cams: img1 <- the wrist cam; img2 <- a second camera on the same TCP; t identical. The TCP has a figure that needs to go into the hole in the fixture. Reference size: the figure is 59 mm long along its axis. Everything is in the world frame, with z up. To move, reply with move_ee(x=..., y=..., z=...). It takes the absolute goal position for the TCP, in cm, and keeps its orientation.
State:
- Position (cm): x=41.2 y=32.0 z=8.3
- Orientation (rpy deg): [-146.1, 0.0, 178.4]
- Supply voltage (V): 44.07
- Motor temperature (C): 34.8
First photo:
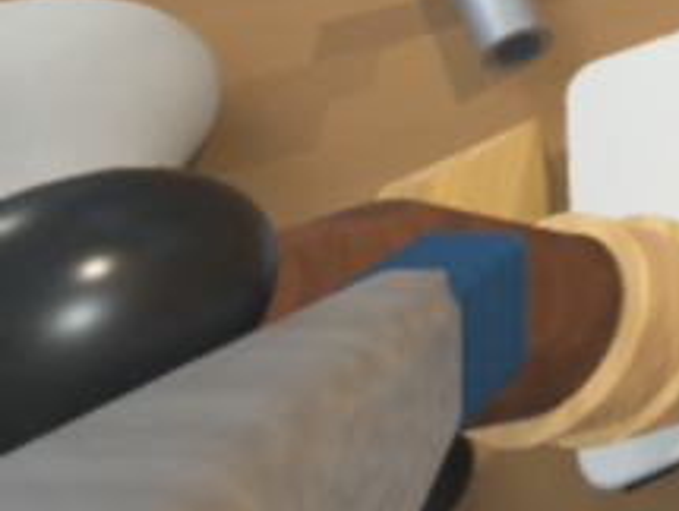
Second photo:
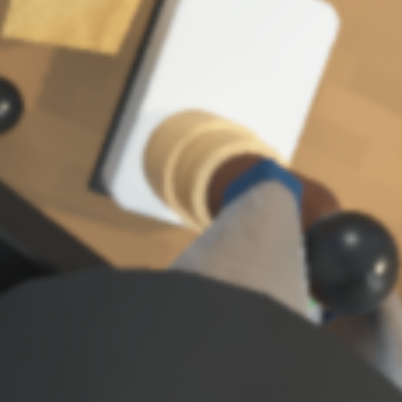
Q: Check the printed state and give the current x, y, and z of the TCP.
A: x=41.2 y=32.0 z=8.3

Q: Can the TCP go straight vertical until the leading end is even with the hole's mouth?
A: move_ee(x=41.2, y=32.0, z=8.3)

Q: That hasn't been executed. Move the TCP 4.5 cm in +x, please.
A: move_ee(x=45.7, y=32.0, z=8.3)
